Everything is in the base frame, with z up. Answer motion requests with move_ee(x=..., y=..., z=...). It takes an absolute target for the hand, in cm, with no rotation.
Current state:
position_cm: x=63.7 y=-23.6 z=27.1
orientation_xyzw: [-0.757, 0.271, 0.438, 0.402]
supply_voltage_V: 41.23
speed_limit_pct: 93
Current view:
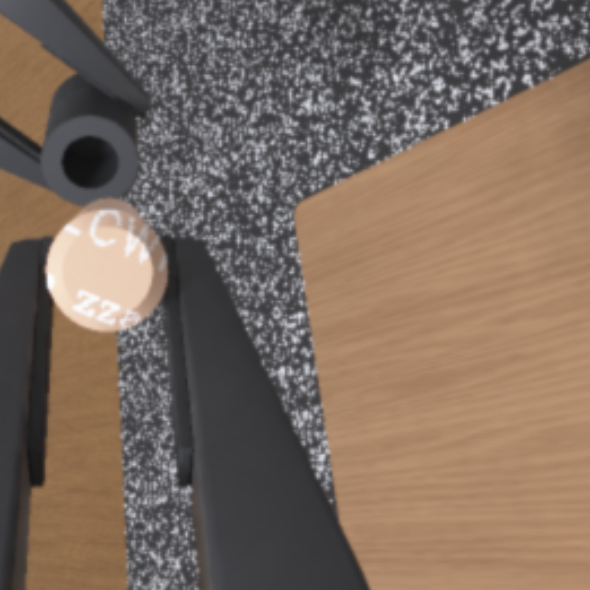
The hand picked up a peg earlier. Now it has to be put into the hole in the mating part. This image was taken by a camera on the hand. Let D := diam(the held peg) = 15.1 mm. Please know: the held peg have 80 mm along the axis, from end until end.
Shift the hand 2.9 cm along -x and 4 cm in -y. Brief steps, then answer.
Now at x=63.7 y=-23.6 z=27.1
Move by x=-2.9 y=-4.0 z=0.0
x: 63.7 - 2.9 = 60.8
y: -23.6 - 4.0 = -27.6
z: 27.1 + 0.0 = 27.1
So: move_ee(x=60.8, y=-27.6, z=27.1)
